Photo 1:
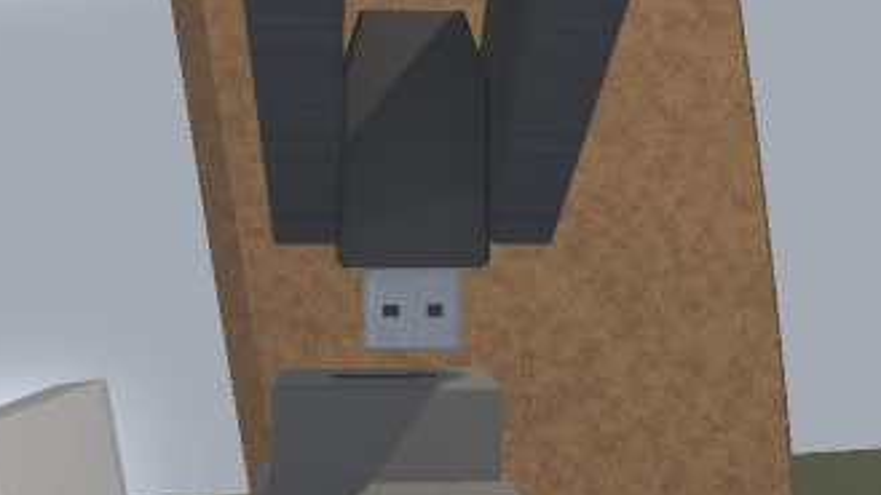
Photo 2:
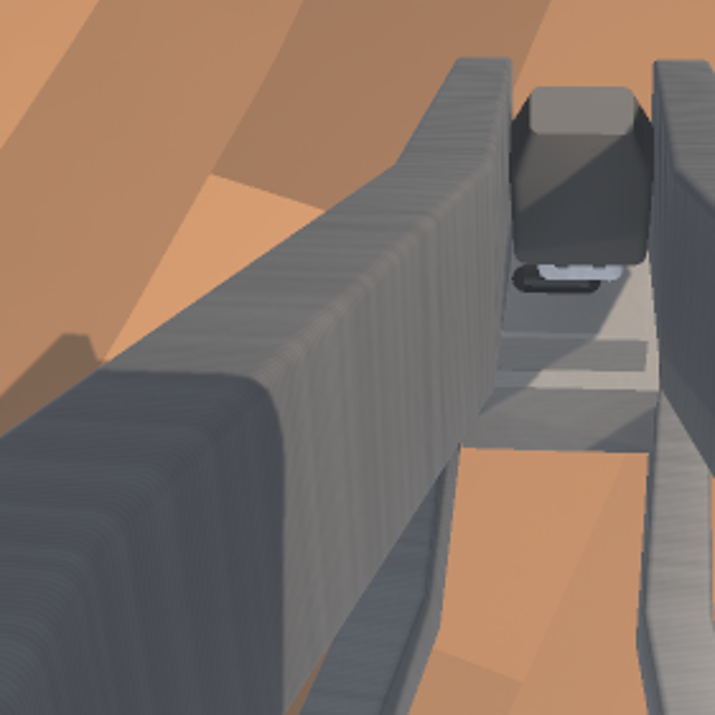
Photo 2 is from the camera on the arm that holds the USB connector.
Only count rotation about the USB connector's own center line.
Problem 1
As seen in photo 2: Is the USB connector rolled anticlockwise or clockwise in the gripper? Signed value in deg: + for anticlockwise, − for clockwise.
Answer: 0.0
